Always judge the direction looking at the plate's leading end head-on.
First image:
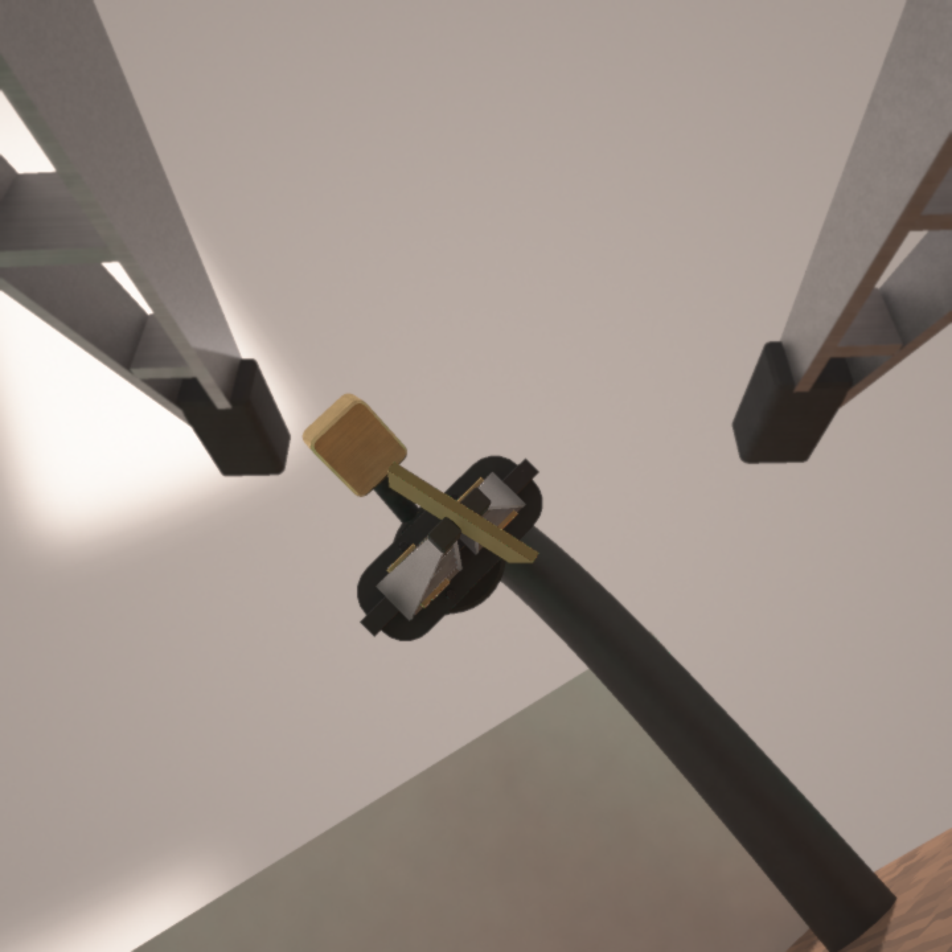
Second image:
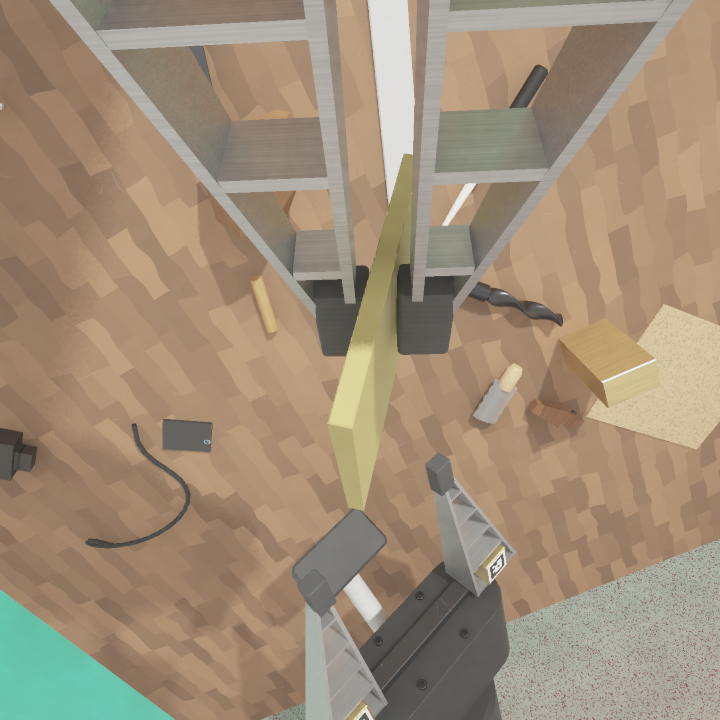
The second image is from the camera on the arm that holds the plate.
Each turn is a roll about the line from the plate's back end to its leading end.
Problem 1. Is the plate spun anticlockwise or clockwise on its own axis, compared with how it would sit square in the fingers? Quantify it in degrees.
Anticlockwise, 13 deg

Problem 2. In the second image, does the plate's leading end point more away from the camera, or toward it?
Away
